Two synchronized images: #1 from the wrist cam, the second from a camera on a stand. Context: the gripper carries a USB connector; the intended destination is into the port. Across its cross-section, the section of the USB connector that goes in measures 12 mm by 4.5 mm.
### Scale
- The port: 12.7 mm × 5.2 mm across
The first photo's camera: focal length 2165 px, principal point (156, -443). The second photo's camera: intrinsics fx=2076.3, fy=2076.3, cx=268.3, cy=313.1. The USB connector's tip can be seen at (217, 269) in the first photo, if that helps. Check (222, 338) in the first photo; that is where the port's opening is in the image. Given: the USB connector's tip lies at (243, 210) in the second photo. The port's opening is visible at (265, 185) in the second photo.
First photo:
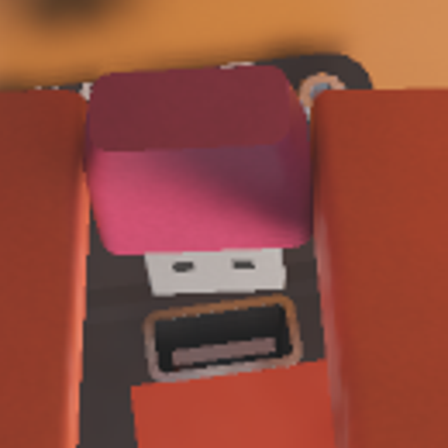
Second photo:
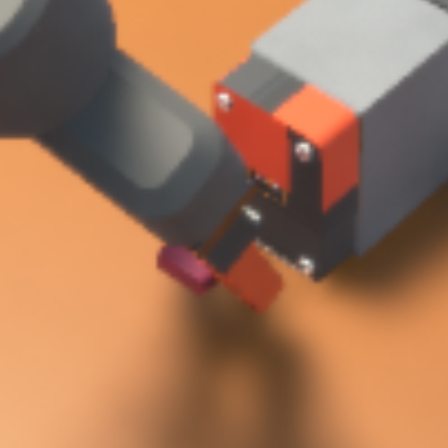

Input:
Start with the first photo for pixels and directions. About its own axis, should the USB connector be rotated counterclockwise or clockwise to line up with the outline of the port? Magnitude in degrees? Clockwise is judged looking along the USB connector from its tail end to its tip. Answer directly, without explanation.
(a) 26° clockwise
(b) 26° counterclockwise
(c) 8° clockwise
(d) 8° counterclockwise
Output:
d

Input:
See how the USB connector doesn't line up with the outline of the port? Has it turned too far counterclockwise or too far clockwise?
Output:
clockwise

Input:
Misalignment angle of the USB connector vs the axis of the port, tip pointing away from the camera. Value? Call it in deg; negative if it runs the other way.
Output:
1

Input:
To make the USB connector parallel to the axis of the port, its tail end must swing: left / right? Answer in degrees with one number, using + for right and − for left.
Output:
5

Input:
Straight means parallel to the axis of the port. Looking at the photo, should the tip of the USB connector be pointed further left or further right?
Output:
It should be pointed further left.

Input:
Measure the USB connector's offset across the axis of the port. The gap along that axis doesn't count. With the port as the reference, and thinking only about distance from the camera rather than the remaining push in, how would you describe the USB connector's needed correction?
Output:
Closer to the camera

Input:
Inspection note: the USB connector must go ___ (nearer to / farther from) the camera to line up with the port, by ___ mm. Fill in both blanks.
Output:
Nearer to, 2.3 mm
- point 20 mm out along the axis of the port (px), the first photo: (225, 240)
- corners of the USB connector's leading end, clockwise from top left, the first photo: (152, 248), (282, 243), (284, 290), (152, 295)
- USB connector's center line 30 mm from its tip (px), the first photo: (189, 108)
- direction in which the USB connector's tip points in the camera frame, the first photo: [0.10, 0.68, 0.73]
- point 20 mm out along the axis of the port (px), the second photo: (218, 224)
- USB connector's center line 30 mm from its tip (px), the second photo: (178, 274)
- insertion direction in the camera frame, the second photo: [0.67, -0.58, 0.47]
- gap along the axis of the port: 9.6 mm
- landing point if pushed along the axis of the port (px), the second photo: (266, 191)
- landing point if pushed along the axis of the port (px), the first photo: (216, 314)

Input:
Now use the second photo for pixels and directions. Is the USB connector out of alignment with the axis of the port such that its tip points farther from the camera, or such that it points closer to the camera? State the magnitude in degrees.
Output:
farther, 3°

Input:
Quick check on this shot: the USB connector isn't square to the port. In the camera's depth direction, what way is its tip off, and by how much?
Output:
Away from the camera, 3°
